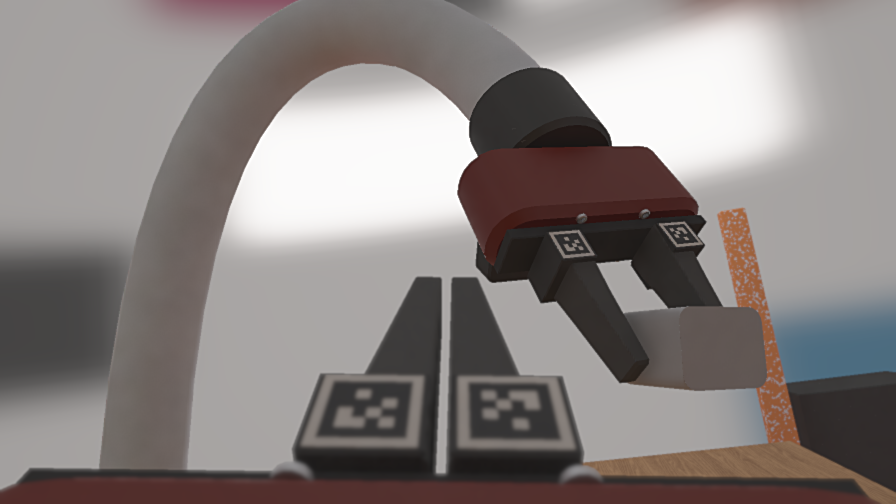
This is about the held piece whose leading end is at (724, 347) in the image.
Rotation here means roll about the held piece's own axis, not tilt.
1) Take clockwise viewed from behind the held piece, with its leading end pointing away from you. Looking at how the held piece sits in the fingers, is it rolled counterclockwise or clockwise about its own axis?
Counterclockwise
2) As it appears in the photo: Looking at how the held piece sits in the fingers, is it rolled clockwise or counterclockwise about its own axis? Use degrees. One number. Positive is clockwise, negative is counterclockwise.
7
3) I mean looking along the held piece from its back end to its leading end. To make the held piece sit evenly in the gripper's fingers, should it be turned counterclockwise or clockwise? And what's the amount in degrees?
7° clockwise
